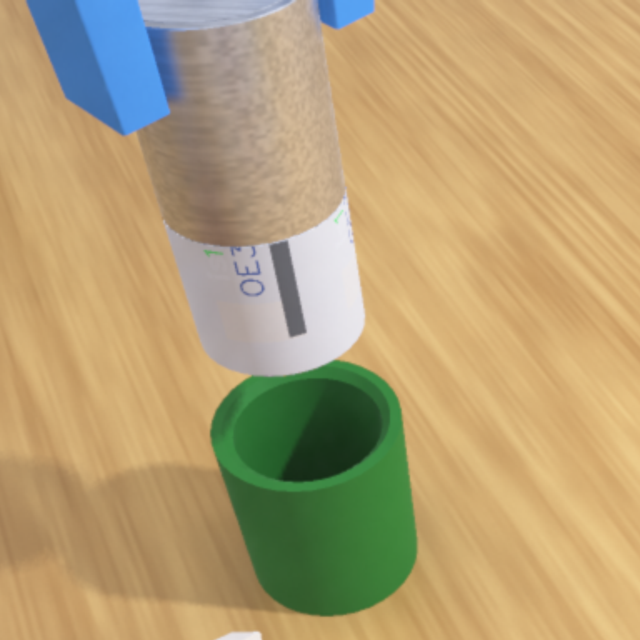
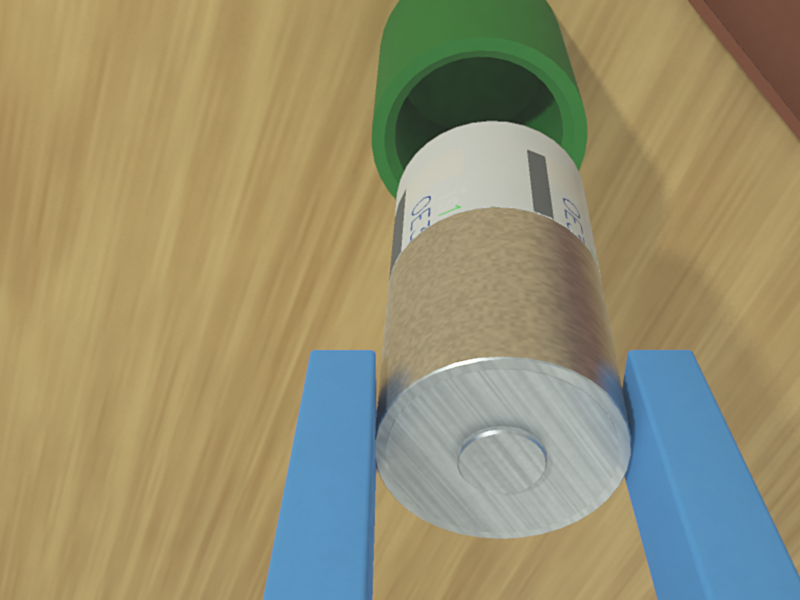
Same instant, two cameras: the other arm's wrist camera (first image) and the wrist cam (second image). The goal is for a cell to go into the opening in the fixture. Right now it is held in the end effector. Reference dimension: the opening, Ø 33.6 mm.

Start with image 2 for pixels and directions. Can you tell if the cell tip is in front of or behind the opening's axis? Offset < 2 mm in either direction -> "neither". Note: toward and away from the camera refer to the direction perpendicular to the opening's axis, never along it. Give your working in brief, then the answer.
Image 2: tip at (489,204), opening at (479,141)
Image 1: tip at (283,326), opening at (306,421)
Let g be the gap along the axis, d the offset away from image 2's camera, and s the offset to the right in image 2
s ≈ 0.8 mm
In image 2 it looks 11.2 mm out along the axis: 0.44 g + 0.9 d = 11.2
In image 1 it looks 19.1 mm out along the axis: 0.75 g + 0.52 d - 0.42 s = 19.1
Solving: g = 26.2 mm, d = -0.3 mm
Final answer: neither
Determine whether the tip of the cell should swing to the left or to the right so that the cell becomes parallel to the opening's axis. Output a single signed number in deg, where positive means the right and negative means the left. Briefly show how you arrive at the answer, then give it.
Tip at (489,204)
50 mm back along its center line: (498,398)
If it were straight, that would be at (509,387)
The difference has a component of 11.1 px to the left
At about 7.37 px/mm, that's 11.1 / 7.37 = 1.5 mm
Its rear end leans asin(1.5 / 50) = 2° that way, so its tip points to the right
Final answer: -2
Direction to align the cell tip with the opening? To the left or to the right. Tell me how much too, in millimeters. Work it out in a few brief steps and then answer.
Tip at (489,204), opening at (479,141)
Gap along the axis ≈ 26.4 mm
Pushed straight in, it lands at (482,138)
Its miss has a component of 4.2 px to the right
Scale that way ≈ 5.07 px/mm
Offset = 4.2 / 5.07 = 0.8 mm
Final answer: left, 0.8 mm
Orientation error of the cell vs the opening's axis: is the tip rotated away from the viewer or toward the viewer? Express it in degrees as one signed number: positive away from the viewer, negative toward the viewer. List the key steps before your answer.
If it were straight, the cell would be seen about 30° from end-on
It's seen about 32° from end-on
Its rear end leans 32 - 30 = 2° away from the viewer, so its tip points toward the viewer
Final answer: -2
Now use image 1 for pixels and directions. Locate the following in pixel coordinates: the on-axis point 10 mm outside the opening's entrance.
(298,386)
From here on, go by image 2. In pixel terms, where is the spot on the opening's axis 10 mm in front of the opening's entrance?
(481,164)
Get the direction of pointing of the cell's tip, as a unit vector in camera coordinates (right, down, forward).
[0.05, -0.60, 0.79]
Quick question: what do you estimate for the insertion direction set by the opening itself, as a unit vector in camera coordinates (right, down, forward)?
[0.02, -0.57, 0.82]
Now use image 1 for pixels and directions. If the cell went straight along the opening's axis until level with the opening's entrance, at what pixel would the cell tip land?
(305,424)
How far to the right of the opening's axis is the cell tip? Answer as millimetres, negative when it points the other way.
-0.3
